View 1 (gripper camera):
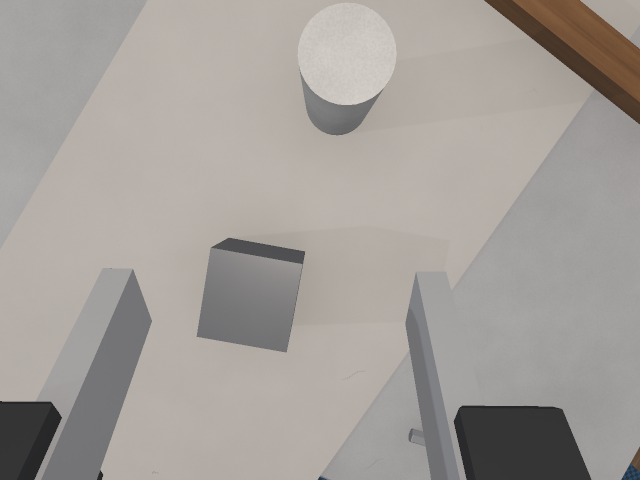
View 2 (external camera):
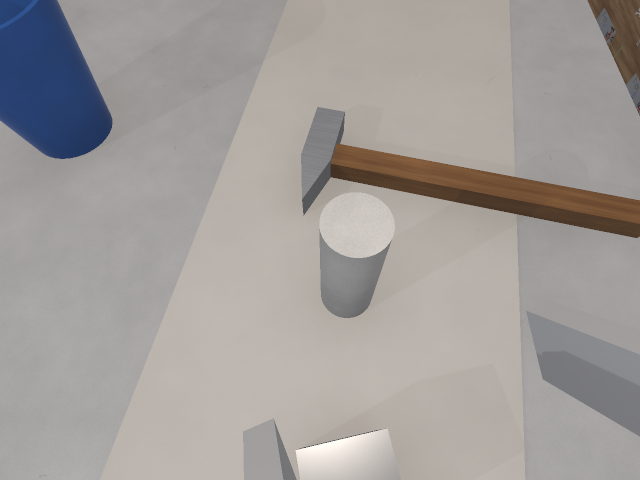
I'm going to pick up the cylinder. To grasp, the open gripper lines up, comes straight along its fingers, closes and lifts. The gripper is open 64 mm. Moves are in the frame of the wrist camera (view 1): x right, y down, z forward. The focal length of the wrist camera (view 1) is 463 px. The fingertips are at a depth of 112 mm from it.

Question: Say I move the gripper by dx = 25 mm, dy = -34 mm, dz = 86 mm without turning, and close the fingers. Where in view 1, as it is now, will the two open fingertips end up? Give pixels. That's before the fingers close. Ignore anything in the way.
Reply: [280, 188] and [430, 190]

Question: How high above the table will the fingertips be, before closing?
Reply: 35 mm

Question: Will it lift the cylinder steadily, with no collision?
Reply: No
